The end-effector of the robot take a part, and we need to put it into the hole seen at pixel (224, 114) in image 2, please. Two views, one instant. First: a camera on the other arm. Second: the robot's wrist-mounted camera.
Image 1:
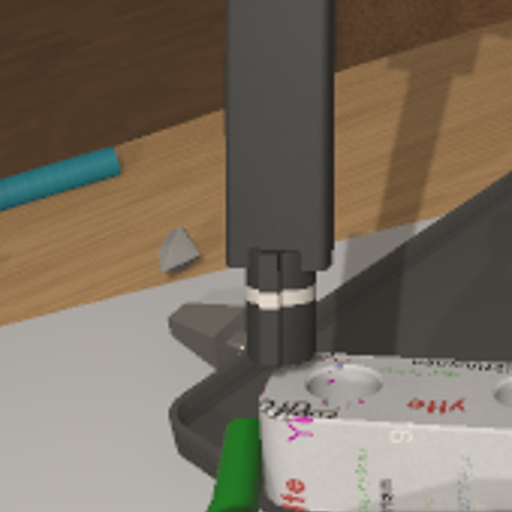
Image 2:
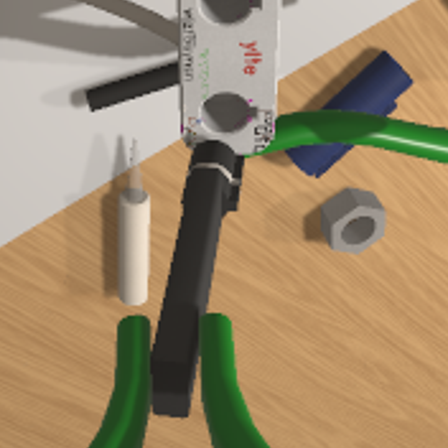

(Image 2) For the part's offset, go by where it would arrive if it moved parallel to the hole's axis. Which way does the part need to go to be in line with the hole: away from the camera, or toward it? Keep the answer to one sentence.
It needs to go toward the camera.
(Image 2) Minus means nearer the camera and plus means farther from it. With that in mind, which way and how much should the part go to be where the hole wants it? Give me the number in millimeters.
-10 mm
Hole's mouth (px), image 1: (344, 382)
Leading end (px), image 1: (281, 356)
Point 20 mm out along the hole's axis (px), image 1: (340, 260)
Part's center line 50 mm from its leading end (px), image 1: (280, 30)
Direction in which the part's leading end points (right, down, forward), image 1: [-0.02, 0.97, 0.24]
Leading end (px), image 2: (214, 157)
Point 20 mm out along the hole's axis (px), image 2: (230, 165)
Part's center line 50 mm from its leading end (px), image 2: (185, 307)
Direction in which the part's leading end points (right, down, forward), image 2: [0.17, -0.65, 0.74]
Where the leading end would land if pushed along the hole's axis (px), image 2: (213, 151)
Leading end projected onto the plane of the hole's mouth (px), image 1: (282, 370)
